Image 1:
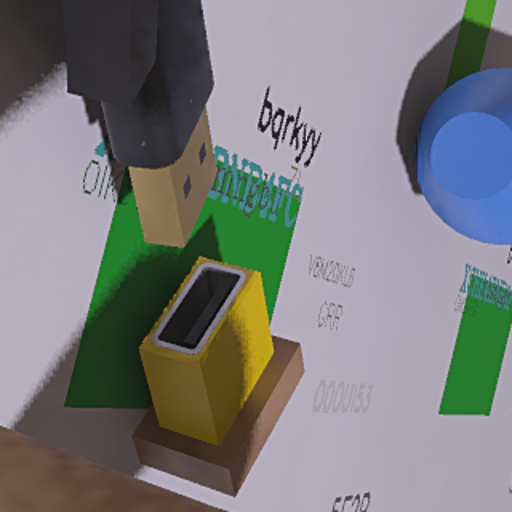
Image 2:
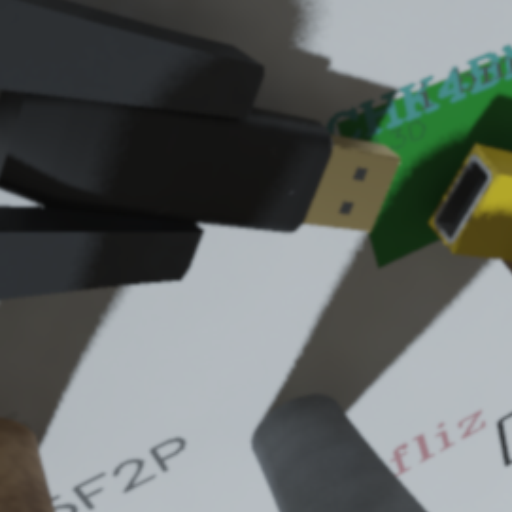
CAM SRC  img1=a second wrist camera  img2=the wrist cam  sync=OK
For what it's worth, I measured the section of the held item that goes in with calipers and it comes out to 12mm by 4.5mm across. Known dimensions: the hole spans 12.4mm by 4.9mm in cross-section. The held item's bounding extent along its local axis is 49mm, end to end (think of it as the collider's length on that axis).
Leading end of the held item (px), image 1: (182, 207)
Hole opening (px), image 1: (199, 307)
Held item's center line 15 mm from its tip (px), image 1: (161, 98)
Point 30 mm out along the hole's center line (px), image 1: (154, 103)
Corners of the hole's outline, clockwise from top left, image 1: (205, 265), (242, 275), (194, 351), (156, 339)
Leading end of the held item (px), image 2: (378, 189)
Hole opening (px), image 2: (462, 199)
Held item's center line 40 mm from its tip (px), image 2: (89, 143)
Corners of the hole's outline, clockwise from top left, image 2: (473, 157), (489, 176), (451, 240), (436, 221)
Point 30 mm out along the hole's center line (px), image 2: (290, 169)
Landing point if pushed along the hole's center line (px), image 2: (463, 203)
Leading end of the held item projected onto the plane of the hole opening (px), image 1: (204, 310)

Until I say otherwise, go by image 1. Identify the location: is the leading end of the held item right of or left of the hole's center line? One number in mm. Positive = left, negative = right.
-0.4

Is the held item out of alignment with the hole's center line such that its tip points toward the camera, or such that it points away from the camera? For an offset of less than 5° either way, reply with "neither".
neither

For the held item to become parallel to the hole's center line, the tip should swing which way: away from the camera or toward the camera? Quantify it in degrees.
Toward, 0.7°

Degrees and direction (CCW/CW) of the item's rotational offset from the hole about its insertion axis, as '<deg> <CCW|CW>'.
9.6 CCW

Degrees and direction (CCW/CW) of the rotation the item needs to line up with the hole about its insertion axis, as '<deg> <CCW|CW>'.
9.6 CW

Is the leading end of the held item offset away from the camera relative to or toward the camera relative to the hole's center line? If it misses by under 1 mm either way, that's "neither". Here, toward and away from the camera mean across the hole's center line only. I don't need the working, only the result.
neither

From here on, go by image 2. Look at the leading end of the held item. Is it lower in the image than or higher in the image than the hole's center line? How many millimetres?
Lower, 0.6 mm

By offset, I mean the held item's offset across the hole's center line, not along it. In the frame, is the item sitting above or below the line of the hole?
Below
